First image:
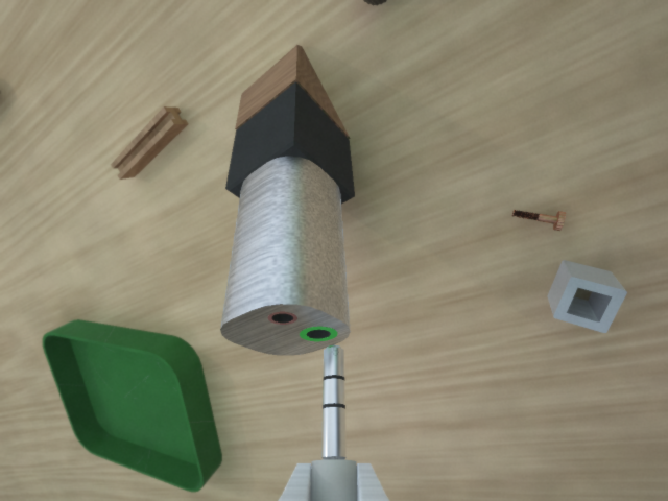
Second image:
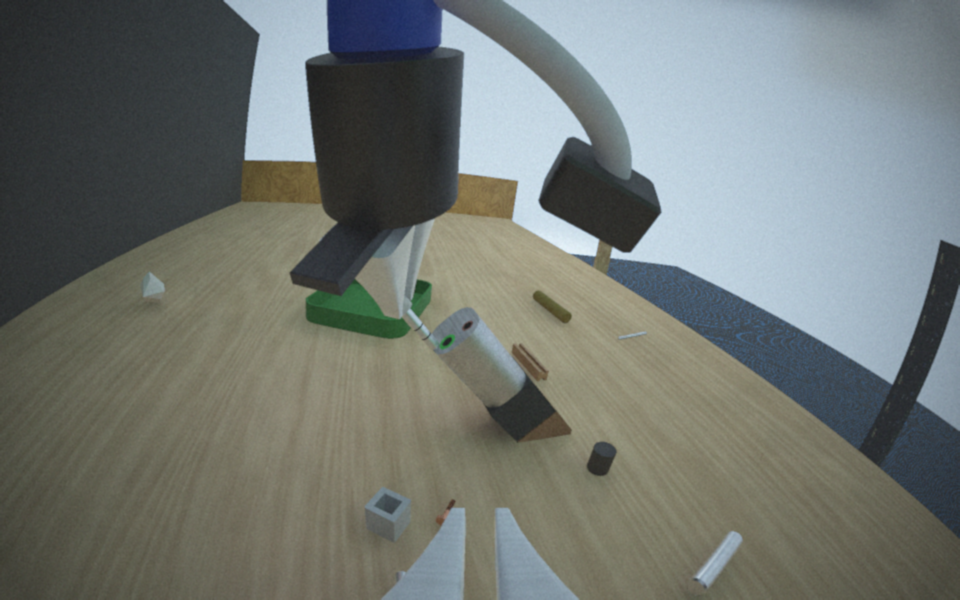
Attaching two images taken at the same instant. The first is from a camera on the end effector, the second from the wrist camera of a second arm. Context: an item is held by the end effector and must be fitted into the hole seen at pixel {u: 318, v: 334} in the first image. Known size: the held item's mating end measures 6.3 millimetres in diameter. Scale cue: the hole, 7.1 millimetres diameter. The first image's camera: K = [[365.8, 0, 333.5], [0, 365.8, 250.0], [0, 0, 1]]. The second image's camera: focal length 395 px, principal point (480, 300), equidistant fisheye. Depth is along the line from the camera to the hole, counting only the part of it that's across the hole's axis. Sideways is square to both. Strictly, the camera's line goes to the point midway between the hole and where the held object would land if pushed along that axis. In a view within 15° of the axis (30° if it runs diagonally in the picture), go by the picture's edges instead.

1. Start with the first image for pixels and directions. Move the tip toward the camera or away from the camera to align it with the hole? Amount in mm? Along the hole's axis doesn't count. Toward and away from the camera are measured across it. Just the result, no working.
toward, 5.3 mm
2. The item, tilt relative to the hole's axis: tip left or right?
right
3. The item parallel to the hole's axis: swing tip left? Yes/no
yes
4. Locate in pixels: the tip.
(334, 347)
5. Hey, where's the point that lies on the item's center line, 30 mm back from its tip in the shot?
(334, 461)
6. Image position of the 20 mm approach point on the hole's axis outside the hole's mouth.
(319, 406)
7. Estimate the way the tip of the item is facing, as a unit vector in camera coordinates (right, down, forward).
[0.00, -0.82, 0.57]
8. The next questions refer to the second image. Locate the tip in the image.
(435, 346)
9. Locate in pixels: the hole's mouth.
(447, 341)
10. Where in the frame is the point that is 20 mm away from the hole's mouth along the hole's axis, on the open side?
(426, 318)
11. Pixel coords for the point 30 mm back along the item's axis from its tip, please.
(403, 309)
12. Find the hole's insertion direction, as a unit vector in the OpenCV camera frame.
[0.54, 0.69, 0.48]
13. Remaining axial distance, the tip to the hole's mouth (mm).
2.3 mm
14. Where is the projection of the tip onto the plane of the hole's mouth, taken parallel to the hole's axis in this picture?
(437, 349)
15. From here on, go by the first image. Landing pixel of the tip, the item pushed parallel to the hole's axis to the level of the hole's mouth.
(333, 340)
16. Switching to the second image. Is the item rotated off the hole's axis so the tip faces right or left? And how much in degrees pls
left, 1 deg
